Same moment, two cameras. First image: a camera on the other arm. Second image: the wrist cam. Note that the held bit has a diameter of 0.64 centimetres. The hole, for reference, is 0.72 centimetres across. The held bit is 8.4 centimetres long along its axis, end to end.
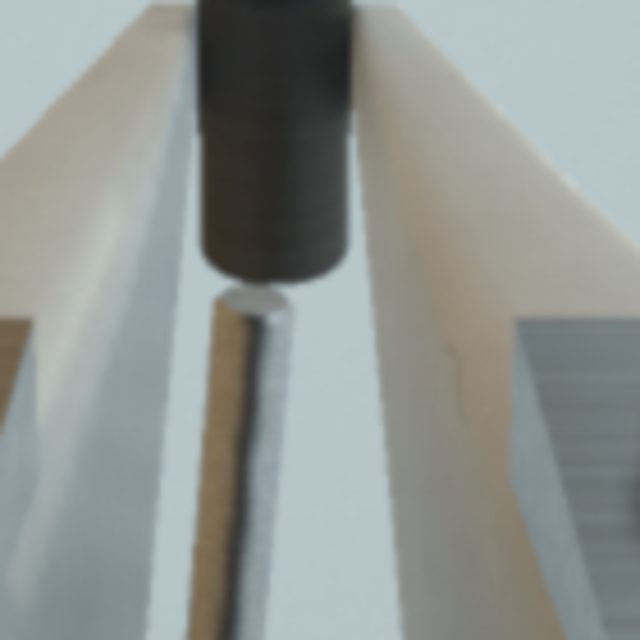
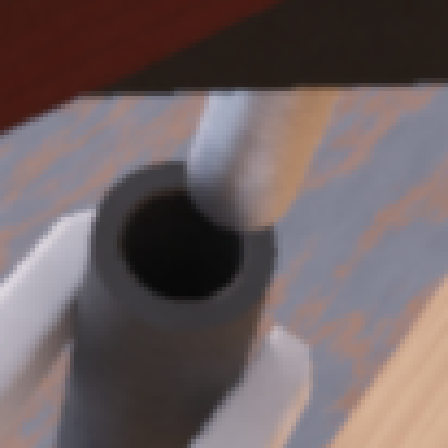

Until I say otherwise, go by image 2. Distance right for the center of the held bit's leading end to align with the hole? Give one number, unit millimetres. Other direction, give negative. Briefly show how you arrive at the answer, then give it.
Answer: Leading end at (240, 180), hole at (184, 245)
Gap along the axis ≈ 6.3 mm
Pushed straight in, it lands at (228, 227)
Its miss has a component of 39.0 px right
Scale that way ≈ 17.06 px/mm
Offset = 39.0 / 17.06 = 2.3 mm
Answer: -2.3

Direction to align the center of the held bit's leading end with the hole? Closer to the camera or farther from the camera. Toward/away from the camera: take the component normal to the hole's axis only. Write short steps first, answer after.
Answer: Image 2: leading end at (240, 180), hole at (184, 245)
Image 1: leading end at (254, 299), hole at (274, 245)
Let g be the gap along the axis, d the offset away from image 2's camera, and s the offset to the right in image 2
s ≈ 2.3 mm
In image 2 it looks 4.4 mm out along the axis: 0.43 g + 0.9 d - 0.01 s = 4.4
In image 1 it looks 4.1 mm out along the axis: 0.85 g - 0.49 d - 0.18 s = 4.1
Solving: g = 6.4 mm, d = 1.9 mm
Answer: Closer

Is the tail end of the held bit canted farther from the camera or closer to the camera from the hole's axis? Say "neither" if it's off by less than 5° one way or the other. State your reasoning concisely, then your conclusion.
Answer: If it were straight, the held bit would be seen about 27° from end-on
It's seen about 19° from end-on
Its tail end leans 27 - 19 = 8° closer to the camera, so its leading end points farther from the camera
Answer: Closer

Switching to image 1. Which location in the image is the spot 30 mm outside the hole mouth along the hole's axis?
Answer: (274, 565)

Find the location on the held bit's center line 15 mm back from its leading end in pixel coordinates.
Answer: (239, 470)

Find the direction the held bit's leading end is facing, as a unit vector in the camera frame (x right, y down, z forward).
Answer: [0.08, -0.95, -0.31]

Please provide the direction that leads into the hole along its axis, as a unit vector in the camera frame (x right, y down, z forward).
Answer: [0.00, -0.91, -0.42]

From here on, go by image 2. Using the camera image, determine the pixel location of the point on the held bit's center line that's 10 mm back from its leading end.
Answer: (262, 124)

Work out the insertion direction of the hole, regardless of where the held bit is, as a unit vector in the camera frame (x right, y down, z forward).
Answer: [-0.23, 0.33, 0.92]

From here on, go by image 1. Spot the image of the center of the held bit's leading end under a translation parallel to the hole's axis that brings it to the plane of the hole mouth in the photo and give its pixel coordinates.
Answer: (254, 228)

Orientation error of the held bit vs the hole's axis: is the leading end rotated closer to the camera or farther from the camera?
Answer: Farther

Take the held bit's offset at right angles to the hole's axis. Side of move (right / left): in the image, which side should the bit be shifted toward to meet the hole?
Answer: Right

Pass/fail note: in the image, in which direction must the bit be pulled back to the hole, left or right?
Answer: Right

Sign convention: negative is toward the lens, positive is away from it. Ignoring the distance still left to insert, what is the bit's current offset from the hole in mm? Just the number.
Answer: 2.5

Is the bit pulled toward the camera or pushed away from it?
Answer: pushed
